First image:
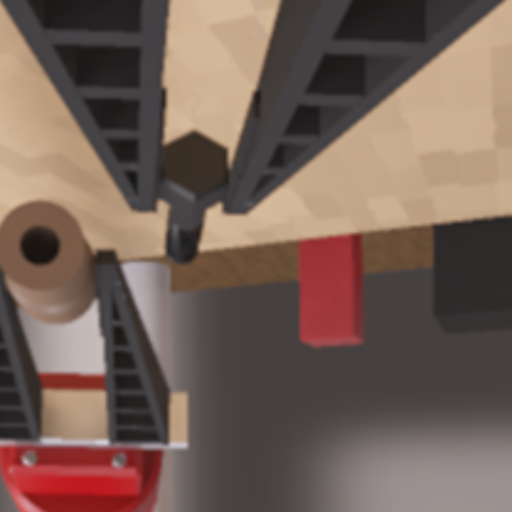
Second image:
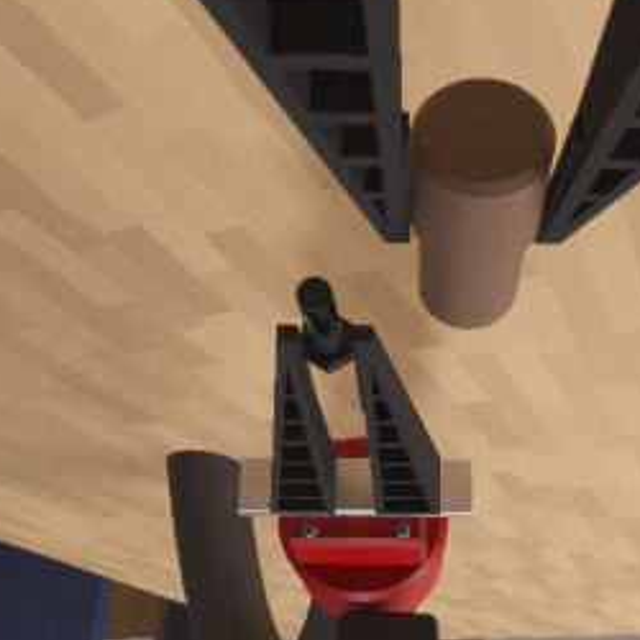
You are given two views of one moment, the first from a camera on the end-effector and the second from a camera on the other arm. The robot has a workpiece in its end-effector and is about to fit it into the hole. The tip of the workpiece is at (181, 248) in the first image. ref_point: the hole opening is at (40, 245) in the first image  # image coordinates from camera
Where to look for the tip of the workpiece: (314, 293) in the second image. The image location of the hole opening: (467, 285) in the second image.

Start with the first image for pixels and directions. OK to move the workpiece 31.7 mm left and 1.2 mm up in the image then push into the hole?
No. Tilt the workpiece's tail end 11.4° down in the image, pivoting on its tip. Then make that move, and push it straight in.
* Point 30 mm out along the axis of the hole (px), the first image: (22, 207)
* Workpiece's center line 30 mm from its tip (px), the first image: (192, 179)
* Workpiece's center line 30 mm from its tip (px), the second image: (327, 339)
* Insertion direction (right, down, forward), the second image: [0.01, -0.30, -0.95]
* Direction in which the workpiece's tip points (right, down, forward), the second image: [0.01, -0.10, -0.99]
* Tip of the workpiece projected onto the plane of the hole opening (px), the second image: (312, 286)
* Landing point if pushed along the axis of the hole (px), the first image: (180, 251)
